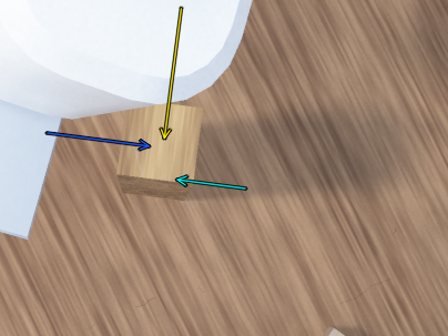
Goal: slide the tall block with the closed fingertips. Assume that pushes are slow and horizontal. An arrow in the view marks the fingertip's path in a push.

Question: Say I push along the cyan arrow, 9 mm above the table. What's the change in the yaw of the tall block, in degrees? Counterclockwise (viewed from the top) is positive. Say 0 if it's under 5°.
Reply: -14
